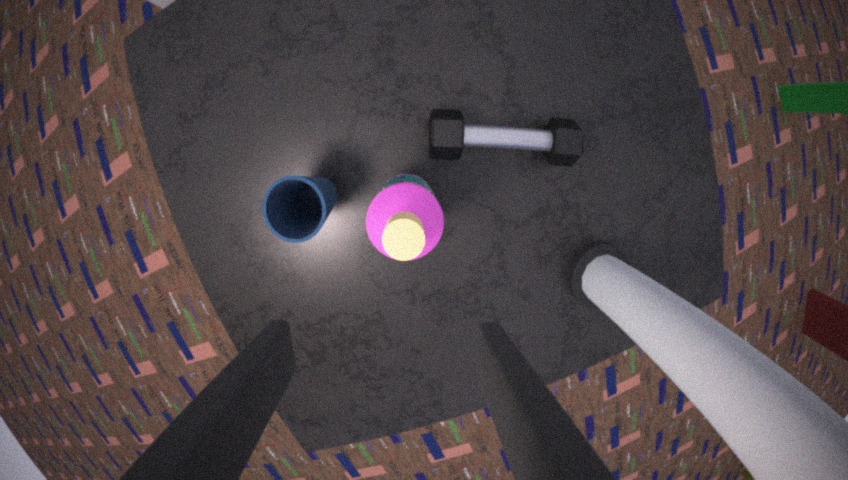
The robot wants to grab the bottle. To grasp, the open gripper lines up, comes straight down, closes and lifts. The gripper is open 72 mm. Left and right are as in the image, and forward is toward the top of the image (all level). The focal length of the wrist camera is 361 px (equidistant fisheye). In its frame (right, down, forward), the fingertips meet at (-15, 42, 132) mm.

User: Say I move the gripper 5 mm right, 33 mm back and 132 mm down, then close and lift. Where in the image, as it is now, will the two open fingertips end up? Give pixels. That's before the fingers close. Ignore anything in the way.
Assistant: (355, 294) and (451, 294)

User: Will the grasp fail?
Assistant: Yes

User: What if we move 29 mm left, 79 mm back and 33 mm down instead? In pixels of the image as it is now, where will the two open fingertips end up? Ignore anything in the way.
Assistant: (285, 429) and (407, 436)

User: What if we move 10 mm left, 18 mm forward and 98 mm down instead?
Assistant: (319, 241) and (434, 241)
